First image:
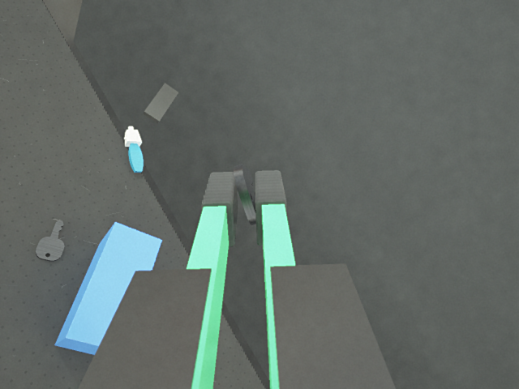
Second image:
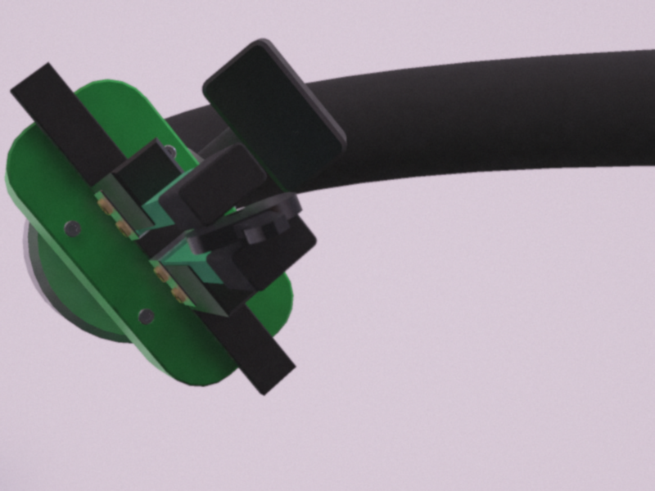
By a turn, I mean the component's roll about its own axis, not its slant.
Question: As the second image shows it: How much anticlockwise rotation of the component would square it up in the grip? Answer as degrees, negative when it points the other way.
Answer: +16.1
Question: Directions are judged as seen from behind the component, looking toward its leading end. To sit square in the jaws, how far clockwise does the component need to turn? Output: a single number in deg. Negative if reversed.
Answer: +16.1
